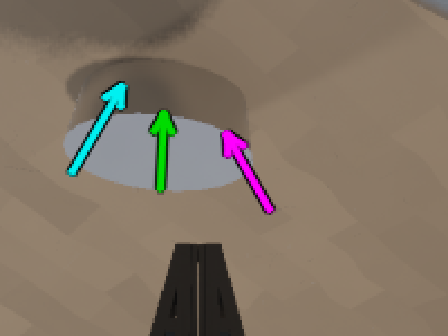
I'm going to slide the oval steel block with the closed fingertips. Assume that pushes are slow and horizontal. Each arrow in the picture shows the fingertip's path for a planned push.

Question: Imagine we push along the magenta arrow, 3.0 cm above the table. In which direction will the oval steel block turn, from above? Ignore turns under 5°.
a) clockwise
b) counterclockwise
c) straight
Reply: b
